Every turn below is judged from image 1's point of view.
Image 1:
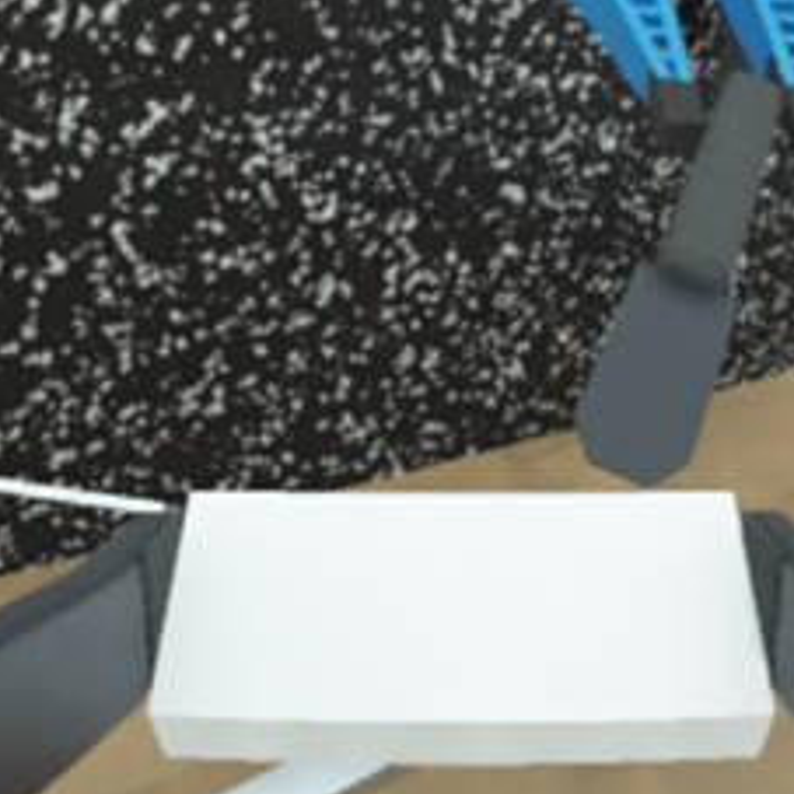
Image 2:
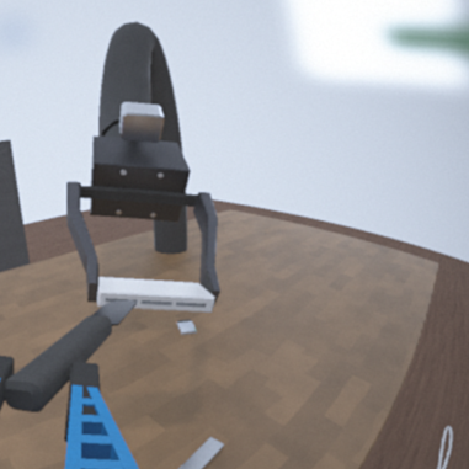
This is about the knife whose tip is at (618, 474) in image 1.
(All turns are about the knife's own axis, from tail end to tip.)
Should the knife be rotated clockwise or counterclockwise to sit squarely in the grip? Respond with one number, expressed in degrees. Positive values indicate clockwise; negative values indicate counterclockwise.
-12
